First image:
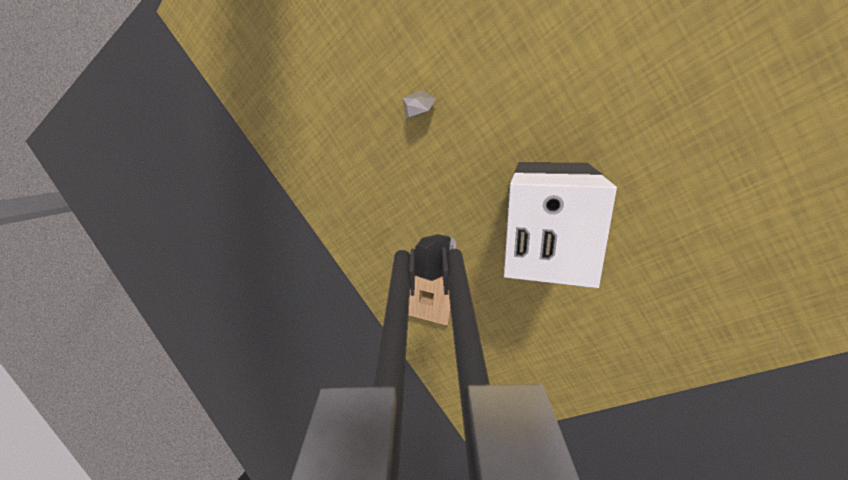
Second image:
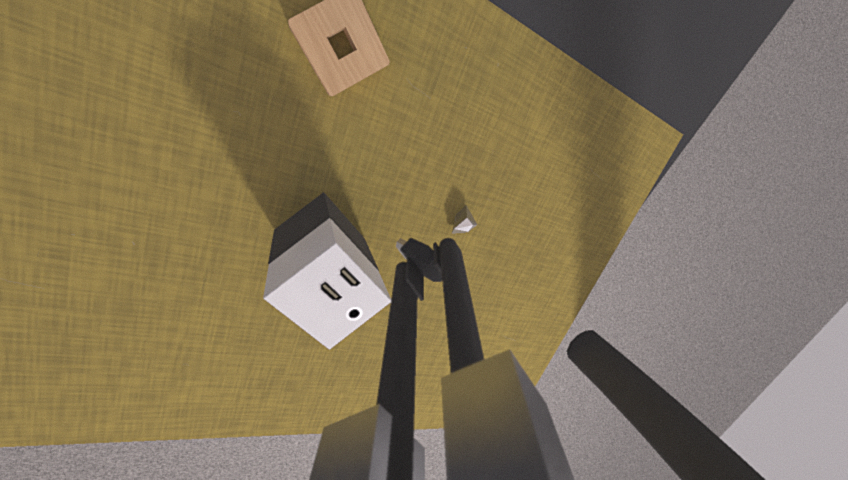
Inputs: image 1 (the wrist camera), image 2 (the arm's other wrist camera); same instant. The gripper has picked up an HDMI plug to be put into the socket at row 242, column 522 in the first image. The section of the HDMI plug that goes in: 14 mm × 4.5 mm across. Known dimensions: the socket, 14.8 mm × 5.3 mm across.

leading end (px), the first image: (452,251)
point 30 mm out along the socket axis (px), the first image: (519,265)
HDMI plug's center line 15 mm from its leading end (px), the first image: (436,256)
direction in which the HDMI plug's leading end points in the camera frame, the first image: [0.58, -0.15, 0.80]
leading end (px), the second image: (403,249)
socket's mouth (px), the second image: (349,277)
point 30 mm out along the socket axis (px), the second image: (357,308)
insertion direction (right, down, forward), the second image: [-0.33, -0.39, 0.86]
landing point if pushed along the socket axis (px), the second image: (395,237)
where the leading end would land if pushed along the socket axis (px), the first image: (458,241)
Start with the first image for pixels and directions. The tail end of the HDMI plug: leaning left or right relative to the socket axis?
left
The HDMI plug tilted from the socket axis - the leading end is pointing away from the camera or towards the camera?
away
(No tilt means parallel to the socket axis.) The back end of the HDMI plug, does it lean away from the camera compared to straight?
No
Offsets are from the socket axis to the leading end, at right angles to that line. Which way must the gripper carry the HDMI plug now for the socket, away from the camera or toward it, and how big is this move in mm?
Toward the camera, 12.0 mm.
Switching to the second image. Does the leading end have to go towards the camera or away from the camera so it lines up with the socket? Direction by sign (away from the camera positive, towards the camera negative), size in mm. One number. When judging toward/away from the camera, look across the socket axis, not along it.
11.4
